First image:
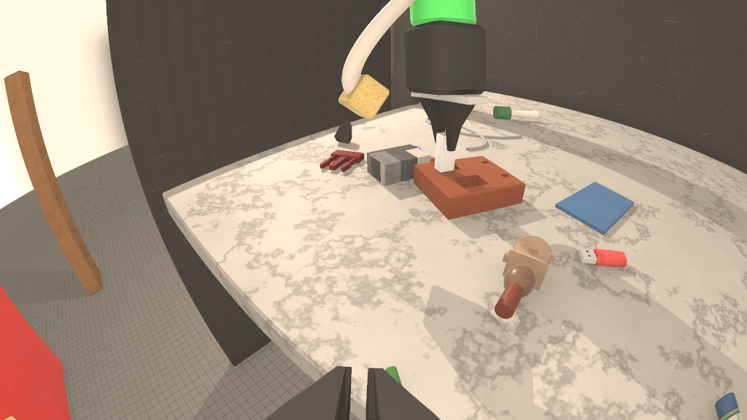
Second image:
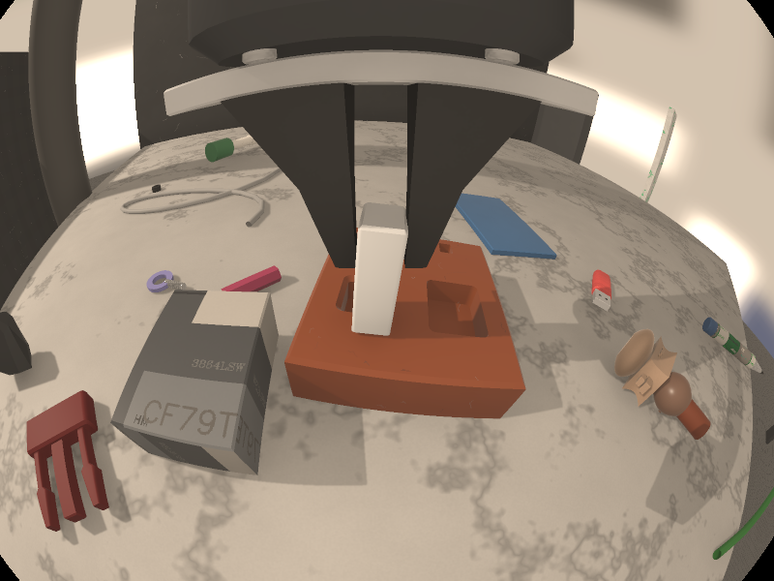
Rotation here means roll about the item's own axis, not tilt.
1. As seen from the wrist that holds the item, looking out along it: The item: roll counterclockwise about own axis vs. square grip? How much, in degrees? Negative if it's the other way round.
-2
